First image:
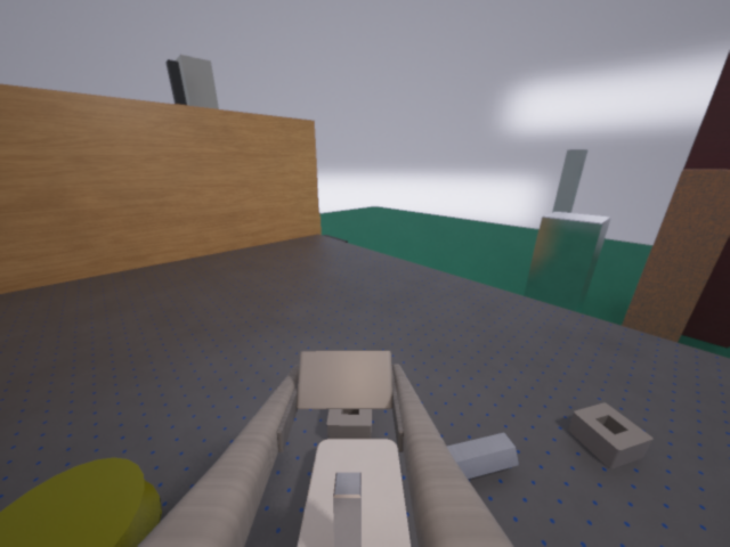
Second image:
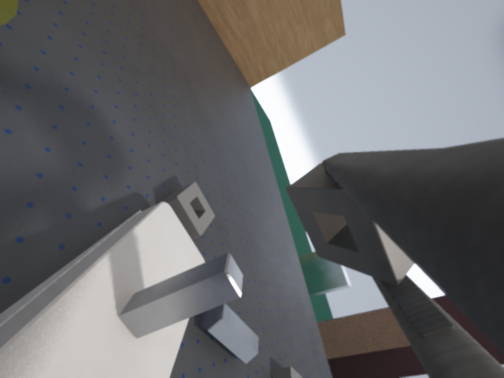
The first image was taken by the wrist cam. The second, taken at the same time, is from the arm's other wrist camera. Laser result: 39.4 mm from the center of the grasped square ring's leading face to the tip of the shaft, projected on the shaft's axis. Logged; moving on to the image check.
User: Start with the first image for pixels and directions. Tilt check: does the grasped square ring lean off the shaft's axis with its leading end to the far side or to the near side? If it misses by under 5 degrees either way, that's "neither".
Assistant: near side
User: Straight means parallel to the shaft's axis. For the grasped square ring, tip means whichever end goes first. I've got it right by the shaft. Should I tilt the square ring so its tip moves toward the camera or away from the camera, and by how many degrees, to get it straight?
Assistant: Tip away from the camera, 33°
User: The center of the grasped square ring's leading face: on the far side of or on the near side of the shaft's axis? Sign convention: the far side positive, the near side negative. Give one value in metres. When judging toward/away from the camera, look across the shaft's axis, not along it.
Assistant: +0.0007
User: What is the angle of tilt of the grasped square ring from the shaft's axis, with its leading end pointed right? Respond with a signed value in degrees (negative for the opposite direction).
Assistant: -2
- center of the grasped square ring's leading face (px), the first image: [347, 404]
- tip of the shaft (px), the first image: [347, 483]
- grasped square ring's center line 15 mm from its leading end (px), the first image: [347, 367]
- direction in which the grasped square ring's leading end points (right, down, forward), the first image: [0.00, 0.94, -0.35]
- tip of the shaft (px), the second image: [235, 273]
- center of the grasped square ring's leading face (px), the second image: [334, 231]
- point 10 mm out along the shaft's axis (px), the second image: [259, 263]
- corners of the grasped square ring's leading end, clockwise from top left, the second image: [284, 187], [361, 189], [399, 287], [317, 257]
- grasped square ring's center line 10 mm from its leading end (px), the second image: [351, 215]
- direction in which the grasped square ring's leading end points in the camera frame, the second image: [-0.76, 0.52, -0.39]
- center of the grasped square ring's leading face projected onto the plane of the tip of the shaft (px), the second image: [236, 272]
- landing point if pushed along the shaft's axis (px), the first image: [348, 481]
